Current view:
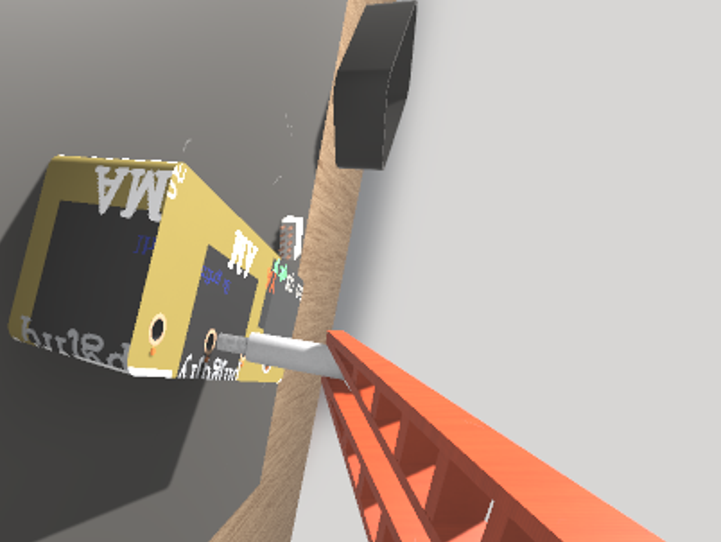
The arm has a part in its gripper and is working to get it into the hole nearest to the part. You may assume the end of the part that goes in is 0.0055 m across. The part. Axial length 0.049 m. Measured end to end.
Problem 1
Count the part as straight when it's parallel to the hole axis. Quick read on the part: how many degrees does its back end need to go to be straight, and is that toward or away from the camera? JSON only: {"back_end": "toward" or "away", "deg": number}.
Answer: {"back_end": "toward", "deg": 7}
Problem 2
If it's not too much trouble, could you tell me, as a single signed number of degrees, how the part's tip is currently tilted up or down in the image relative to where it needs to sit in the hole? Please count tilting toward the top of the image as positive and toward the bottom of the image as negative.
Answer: -3°
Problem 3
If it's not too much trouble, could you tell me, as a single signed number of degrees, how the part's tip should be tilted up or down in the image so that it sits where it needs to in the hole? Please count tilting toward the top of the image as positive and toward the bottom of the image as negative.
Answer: +3°
